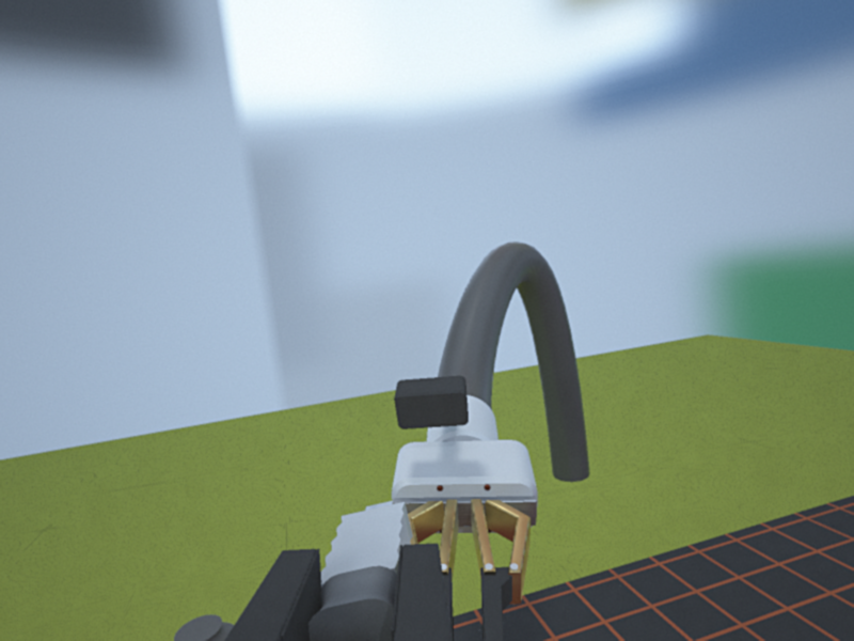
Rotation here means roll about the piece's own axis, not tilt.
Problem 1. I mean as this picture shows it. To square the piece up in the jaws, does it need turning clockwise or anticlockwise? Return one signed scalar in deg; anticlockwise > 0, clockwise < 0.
-10
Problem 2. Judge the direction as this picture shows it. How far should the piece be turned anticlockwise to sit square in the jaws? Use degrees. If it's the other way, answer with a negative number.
-10
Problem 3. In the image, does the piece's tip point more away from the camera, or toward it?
Away
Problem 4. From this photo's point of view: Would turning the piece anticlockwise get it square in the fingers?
No
